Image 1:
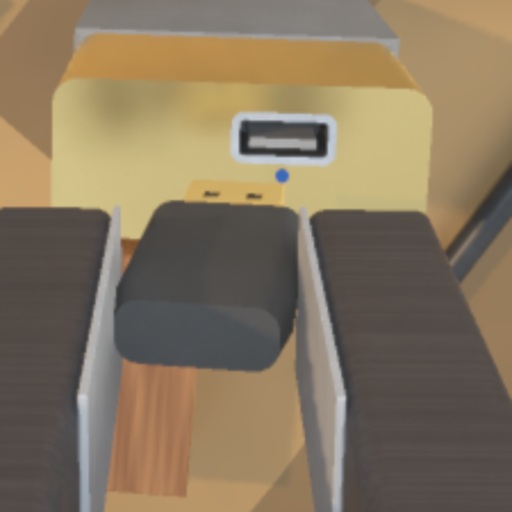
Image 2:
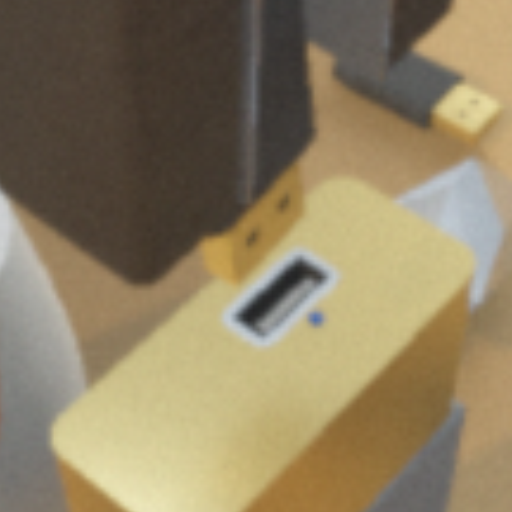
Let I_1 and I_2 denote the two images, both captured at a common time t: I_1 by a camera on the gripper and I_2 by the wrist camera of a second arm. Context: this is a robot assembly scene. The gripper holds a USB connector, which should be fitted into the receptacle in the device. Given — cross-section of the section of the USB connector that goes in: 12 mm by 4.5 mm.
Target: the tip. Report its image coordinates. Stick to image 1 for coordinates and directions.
(237, 197)
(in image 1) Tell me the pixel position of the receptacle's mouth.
(283, 138)
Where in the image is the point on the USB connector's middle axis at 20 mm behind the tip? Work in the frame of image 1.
(219, 256)
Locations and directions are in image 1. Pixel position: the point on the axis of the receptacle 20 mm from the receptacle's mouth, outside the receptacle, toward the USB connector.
(294, 184)
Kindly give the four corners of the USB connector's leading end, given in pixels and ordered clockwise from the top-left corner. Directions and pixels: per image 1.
(191, 178), (284, 183), (284, 217), (190, 212)
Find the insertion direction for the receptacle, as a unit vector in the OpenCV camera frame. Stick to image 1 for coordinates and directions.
[0.01, -0.17, 0.99]
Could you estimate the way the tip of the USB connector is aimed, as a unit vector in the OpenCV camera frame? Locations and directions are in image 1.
[0.14, -0.17, 0.98]
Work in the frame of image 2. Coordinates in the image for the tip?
(256, 241)
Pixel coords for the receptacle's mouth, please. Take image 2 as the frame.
(281, 296)
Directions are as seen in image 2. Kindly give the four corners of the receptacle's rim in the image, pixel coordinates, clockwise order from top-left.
(229, 317), (298, 254), (331, 275), (263, 340)
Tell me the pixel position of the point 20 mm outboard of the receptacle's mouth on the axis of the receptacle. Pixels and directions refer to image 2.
(280, 183)
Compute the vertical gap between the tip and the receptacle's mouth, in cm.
1.85
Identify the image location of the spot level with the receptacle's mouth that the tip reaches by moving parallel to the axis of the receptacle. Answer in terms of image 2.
(259, 343)
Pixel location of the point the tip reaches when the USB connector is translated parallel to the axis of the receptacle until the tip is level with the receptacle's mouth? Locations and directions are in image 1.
(233, 154)
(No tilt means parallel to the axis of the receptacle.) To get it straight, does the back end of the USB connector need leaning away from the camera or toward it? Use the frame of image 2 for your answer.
Away from the camera
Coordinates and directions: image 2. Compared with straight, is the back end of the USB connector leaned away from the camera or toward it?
Toward the camera
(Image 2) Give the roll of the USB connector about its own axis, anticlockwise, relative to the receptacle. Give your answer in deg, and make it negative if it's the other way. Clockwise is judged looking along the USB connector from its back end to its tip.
2
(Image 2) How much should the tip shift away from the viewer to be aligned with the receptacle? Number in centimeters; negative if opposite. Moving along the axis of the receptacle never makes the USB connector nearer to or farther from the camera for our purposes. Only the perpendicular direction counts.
0.70
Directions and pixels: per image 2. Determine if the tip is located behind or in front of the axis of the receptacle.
in front
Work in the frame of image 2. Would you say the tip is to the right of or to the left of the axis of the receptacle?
left
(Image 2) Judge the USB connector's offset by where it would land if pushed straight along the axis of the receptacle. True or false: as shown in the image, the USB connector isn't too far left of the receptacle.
False
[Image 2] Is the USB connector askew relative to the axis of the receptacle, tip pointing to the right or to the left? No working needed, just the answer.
right
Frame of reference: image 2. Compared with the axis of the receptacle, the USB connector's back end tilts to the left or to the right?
left
